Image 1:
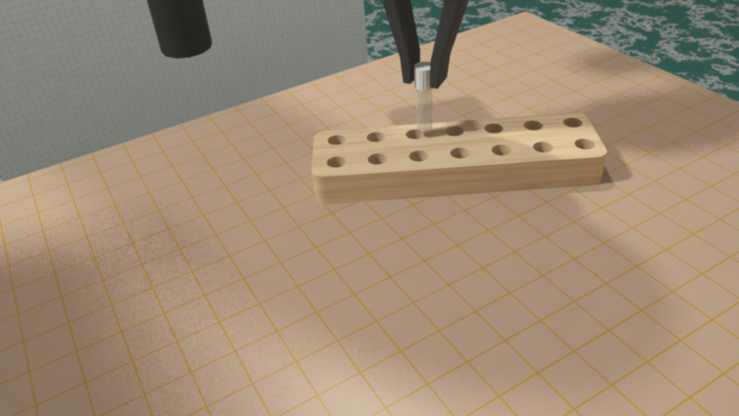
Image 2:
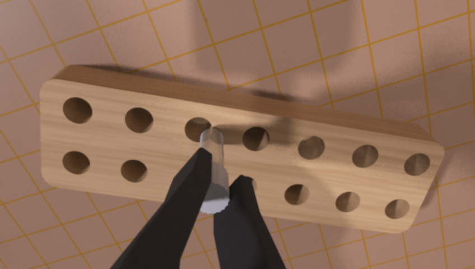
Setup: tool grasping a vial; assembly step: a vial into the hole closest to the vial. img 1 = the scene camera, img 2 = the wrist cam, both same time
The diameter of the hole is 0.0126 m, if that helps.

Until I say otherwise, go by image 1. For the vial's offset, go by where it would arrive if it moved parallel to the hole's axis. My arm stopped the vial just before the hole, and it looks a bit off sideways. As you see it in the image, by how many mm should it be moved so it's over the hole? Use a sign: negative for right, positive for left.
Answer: +6.4 mm

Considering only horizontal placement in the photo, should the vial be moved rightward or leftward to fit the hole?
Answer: It should be moved leftward.
